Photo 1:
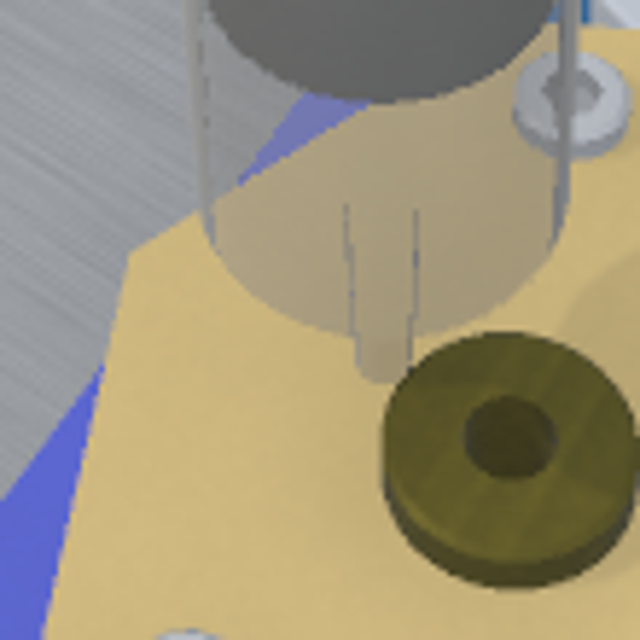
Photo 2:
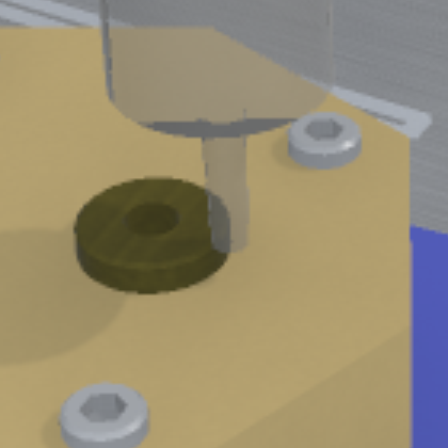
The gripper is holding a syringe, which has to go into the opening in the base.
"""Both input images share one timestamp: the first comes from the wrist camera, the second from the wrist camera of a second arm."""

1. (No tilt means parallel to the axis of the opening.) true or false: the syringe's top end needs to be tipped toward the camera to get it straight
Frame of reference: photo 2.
true
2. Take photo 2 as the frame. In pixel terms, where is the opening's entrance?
[151, 219]
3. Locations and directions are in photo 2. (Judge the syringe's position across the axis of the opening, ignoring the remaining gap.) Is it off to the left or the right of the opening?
right
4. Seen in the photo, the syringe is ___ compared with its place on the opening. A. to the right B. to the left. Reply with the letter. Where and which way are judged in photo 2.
A
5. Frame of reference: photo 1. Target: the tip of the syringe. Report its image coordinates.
[383, 358]
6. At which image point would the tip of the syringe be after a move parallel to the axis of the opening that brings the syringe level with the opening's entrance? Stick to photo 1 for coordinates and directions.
[383, 360]
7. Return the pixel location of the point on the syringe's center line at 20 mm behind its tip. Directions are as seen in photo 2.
[217, 31]
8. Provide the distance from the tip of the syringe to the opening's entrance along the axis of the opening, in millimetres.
0.2 mm
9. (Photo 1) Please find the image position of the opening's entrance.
[509, 438]
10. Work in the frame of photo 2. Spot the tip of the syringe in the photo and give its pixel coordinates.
[230, 242]
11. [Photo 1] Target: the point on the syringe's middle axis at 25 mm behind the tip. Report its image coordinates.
[380, 52]
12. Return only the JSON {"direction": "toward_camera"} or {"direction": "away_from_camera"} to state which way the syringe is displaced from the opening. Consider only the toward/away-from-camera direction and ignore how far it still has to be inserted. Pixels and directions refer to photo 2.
{"direction": "toward_camera"}
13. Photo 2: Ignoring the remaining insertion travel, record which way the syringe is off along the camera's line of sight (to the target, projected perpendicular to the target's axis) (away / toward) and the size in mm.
Toward, 4.4 mm
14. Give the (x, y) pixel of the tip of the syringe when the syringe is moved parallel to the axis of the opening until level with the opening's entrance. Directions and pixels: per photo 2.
[230, 244]
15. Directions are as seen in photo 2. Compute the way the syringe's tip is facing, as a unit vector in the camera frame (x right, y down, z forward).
[0.01, 0.85, 0.53]
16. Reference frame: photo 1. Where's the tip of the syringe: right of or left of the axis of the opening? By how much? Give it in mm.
Left, 6.4 mm
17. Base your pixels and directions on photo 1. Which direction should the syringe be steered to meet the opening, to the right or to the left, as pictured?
It should be steered to the right.
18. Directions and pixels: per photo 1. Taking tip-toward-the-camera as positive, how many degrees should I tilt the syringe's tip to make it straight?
2 degrees
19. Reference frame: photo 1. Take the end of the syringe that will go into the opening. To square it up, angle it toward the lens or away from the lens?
Toward the lens
